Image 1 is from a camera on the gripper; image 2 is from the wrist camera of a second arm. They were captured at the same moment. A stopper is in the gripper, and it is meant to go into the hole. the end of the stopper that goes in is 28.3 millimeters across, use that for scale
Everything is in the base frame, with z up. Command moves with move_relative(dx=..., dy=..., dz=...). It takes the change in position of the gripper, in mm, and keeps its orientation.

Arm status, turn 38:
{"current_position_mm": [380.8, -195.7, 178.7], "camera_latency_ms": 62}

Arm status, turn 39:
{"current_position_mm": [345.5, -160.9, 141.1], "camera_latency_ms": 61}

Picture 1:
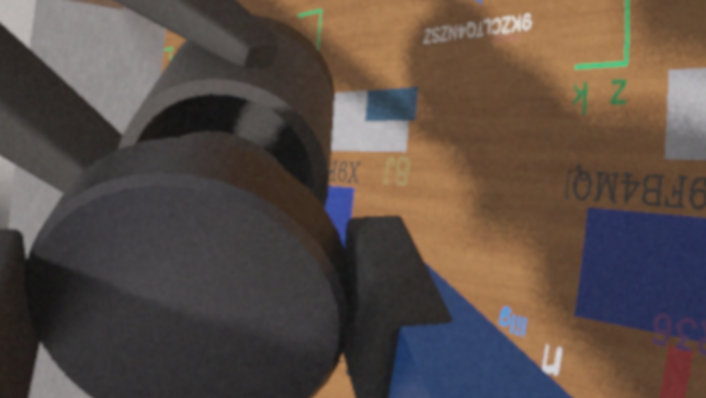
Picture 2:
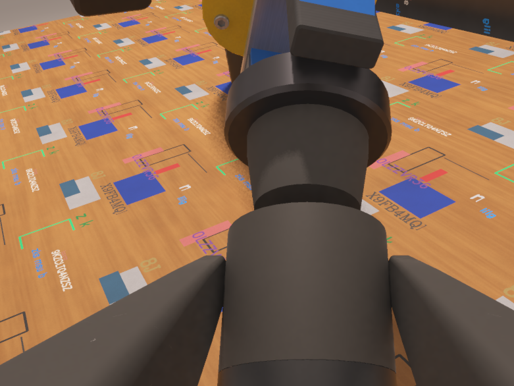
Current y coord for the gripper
-160.9
